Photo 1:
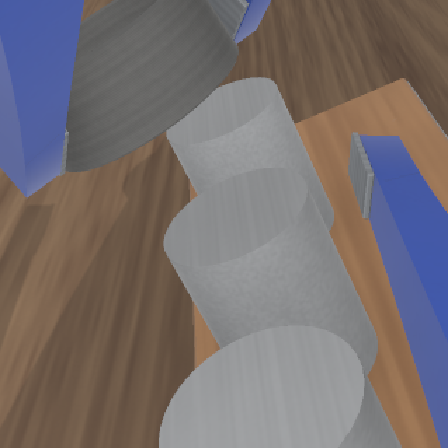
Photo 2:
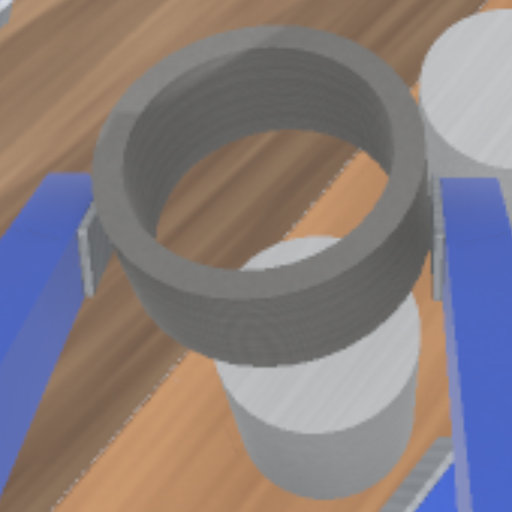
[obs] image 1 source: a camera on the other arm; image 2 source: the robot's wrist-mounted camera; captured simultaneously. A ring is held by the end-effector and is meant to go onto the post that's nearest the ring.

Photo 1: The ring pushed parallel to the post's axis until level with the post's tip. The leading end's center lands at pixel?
x=211, y=222
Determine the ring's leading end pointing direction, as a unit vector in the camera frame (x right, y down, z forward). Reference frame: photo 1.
[0.53, 0.78, 0.33]
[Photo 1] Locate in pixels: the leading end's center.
x=148, y=105
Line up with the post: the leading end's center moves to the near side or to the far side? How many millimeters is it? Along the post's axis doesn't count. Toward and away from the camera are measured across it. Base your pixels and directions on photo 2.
Near side, 3.2 mm
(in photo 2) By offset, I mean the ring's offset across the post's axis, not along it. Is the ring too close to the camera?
No.
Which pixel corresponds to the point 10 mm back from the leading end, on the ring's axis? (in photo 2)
x=264, y=176
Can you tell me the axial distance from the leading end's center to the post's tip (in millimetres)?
23.4 mm
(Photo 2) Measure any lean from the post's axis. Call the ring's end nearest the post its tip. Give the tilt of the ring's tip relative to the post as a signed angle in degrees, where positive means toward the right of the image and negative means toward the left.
+3.2°
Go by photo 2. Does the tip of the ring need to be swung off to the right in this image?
No.
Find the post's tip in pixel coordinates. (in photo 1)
x=234, y=214
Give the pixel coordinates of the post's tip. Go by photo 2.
x=316, y=330
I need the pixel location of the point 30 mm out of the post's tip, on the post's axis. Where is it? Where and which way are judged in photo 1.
x=153, y=59
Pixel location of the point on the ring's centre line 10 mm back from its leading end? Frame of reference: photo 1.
x=112, y=53
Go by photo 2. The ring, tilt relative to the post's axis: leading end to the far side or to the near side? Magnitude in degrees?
Near side, 7.5°
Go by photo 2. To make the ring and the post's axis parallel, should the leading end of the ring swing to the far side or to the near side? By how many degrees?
Far side, 7.5°
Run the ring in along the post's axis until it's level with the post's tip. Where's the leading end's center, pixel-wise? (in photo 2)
x=292, y=310
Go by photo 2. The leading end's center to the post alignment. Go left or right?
Right
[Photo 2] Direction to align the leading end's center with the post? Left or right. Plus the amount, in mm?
Right, 2.5 mm
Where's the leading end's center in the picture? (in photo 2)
x=278, y=229
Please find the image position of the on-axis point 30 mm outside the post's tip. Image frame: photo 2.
x=302, y=226
